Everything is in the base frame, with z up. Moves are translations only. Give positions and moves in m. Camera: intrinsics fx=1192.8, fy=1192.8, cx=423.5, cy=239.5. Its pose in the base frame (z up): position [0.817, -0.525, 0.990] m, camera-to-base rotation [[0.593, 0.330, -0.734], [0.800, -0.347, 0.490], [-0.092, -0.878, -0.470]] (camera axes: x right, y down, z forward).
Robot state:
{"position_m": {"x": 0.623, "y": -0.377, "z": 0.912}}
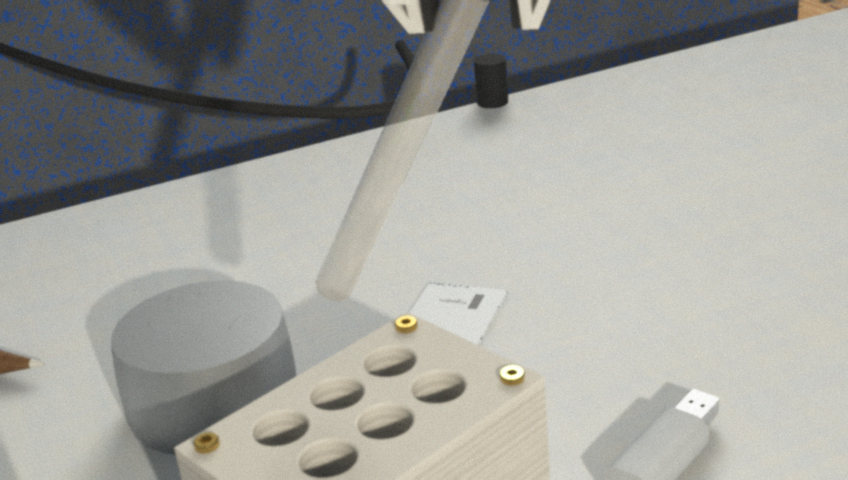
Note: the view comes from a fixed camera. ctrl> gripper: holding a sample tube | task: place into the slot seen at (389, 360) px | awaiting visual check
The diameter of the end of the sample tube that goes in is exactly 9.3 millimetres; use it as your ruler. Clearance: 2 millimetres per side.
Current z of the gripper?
0.912 m
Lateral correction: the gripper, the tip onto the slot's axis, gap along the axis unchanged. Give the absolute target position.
{"x": 0.629, "y": -0.367, "z": 0.912}
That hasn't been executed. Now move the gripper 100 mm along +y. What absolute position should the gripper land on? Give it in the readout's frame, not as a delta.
{"x": 0.623, "y": -0.277, "z": 0.912}
